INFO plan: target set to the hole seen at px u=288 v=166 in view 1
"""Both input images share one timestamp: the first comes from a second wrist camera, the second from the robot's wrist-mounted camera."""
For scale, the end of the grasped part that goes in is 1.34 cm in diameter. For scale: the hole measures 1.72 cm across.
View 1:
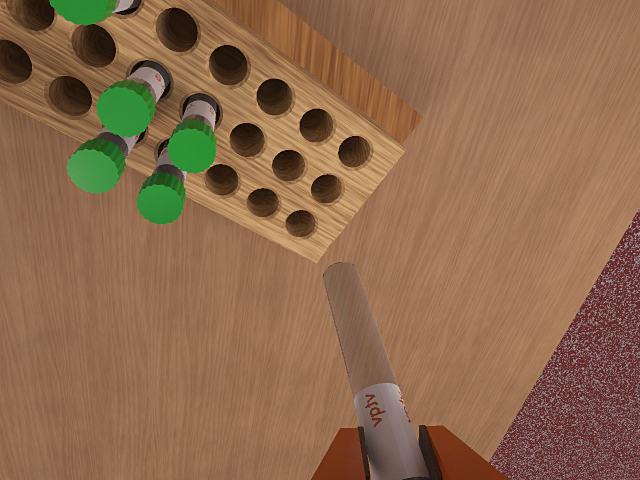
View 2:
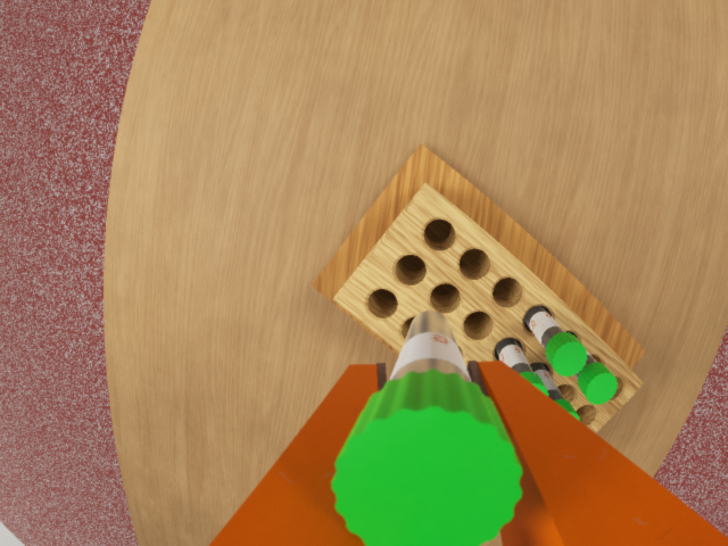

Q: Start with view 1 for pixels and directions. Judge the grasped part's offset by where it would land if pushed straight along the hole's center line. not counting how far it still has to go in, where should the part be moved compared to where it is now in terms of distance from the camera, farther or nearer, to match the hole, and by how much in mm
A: nearer, 13.1 mm
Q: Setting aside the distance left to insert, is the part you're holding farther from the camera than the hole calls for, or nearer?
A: Farther
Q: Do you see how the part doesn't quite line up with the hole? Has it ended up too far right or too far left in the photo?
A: It's ended up too far right.
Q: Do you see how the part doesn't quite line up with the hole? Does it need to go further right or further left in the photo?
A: It needs to go further left.
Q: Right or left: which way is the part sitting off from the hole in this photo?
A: right
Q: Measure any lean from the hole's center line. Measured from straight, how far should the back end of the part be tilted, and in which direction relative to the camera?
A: 11°, toward the camera
